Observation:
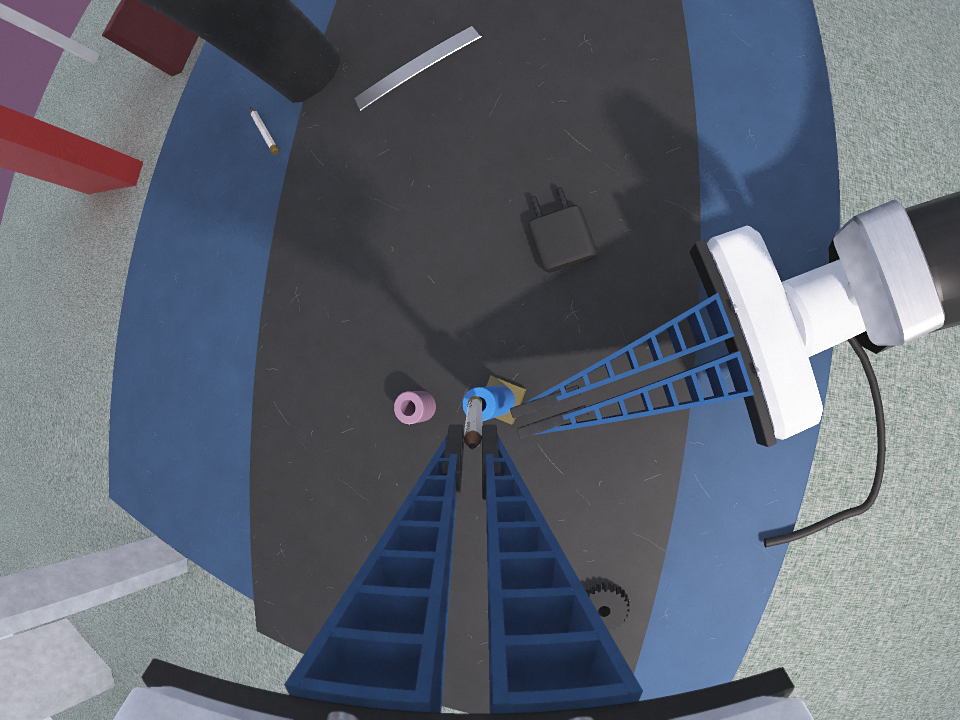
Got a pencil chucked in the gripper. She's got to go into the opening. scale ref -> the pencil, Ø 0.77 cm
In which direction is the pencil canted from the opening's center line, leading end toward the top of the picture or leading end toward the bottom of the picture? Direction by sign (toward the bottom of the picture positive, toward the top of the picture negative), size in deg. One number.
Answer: -11
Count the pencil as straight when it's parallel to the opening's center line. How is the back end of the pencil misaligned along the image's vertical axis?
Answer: Tilted down
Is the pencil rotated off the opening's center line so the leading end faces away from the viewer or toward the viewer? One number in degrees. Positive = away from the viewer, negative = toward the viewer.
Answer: 14
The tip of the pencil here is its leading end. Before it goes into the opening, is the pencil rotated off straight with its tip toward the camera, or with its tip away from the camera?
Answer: It's rotated with its tip away from the camera.
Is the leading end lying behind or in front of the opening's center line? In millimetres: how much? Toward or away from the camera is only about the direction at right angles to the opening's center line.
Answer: In front, 0.4 mm
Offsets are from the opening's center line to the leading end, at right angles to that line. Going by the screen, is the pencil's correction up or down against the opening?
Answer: The correction is down on the screen.
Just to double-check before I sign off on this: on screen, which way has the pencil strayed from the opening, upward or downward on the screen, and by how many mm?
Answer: Upward, 1.4 mm
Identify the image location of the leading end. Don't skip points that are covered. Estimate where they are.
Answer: (474,402)
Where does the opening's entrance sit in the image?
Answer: (478,404)
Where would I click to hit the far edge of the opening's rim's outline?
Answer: (471,405)
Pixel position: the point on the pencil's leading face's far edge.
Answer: (469,403)
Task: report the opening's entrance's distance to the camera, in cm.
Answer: 25.5 cm
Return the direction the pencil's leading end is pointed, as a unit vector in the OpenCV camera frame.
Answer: [0.00, -0.09, 1.00]
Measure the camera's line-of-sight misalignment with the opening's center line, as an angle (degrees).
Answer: 17 degrees
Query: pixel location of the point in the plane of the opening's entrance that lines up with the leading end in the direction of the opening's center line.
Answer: (478,401)
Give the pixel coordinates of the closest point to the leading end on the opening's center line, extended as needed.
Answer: (474,405)
